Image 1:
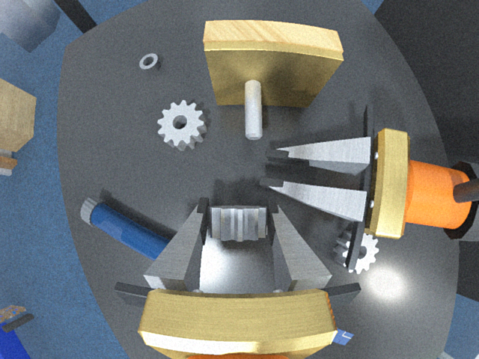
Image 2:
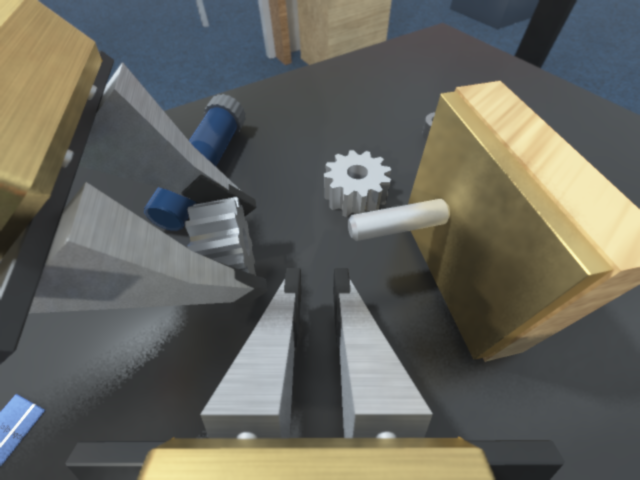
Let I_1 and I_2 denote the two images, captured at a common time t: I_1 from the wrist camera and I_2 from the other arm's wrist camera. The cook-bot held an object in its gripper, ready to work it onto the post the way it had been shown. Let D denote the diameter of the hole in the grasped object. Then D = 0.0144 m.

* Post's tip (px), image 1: (253, 138)
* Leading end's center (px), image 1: (237, 207)
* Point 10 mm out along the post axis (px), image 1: (254, 151)
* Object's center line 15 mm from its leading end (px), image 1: (237, 226)
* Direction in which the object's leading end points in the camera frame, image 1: [0.00, -1.00, 0.07]
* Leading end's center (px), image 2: (246, 241)
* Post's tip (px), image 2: (350, 228)
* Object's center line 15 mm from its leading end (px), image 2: (216, 247)
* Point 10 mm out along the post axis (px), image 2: (329, 232)
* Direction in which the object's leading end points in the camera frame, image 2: [0.98, -0.19, 0.09]
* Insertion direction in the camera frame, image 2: [0.98, -0.19, 0.10]
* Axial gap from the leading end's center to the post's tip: 50.6 mm
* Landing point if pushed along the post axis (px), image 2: (343, 223)
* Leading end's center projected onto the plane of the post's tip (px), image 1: (238, 141)

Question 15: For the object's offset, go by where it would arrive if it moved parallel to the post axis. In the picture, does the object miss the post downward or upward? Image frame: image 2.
It misses upward in the picture.

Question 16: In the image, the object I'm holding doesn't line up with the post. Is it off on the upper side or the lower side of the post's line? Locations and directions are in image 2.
upper

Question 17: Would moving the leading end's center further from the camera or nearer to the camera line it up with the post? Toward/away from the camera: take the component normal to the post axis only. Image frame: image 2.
Nearer

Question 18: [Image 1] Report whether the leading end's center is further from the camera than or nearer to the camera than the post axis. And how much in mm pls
9.5 mm further

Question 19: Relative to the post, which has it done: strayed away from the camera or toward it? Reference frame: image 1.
away
